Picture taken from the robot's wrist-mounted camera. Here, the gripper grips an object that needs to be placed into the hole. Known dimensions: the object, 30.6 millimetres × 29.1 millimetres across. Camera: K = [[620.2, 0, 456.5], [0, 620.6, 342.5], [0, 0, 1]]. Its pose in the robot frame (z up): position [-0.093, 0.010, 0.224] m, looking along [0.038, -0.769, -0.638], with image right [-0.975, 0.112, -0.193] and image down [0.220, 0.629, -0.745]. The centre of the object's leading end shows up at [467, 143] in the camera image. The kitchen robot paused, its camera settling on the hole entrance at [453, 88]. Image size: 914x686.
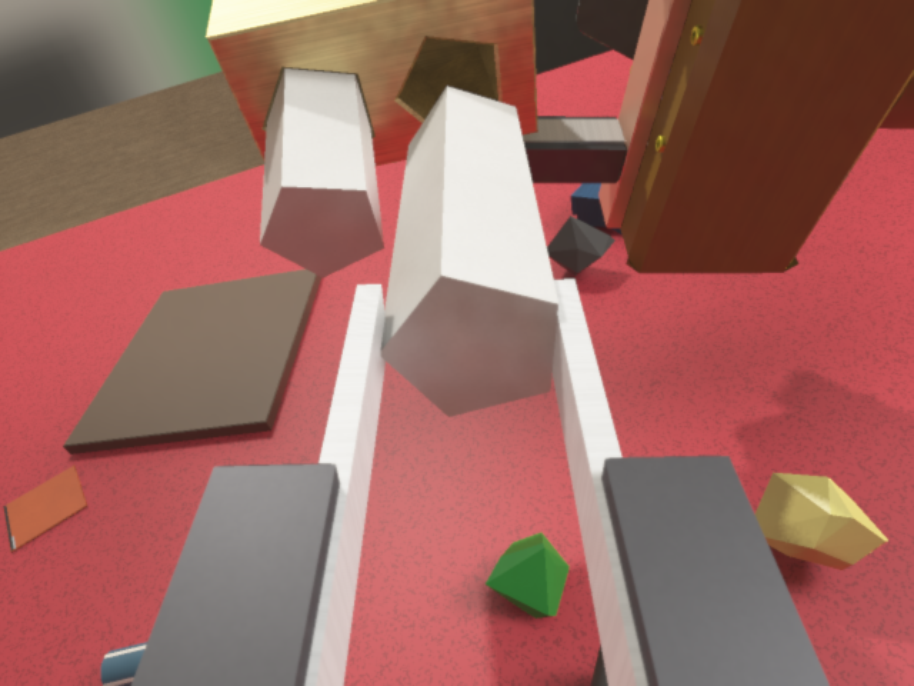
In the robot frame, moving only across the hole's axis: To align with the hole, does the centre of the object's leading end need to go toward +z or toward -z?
+z

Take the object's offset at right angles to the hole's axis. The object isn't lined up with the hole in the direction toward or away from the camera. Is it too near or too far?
Too far

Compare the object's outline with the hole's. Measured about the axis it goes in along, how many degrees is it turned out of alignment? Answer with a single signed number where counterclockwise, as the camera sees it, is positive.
-7 degrees

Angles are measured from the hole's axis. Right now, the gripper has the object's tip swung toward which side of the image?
Right

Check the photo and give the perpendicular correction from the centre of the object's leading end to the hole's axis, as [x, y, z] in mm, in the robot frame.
[0.0, 0.8, 3.6]

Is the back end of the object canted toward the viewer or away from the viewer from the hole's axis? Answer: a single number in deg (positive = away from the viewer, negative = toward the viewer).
-14

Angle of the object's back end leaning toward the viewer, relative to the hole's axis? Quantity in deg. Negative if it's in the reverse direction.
+14

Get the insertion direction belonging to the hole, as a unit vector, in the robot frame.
[0.00, -0.97, 0.22]
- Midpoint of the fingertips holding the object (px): [466, 308]
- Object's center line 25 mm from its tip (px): [468, 182]
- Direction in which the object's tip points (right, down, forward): [0.00, -0.64, 0.77]
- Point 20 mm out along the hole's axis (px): [463, 127]
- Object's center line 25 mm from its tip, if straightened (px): [483, 201]
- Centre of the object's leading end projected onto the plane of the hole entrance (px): [455, 99]
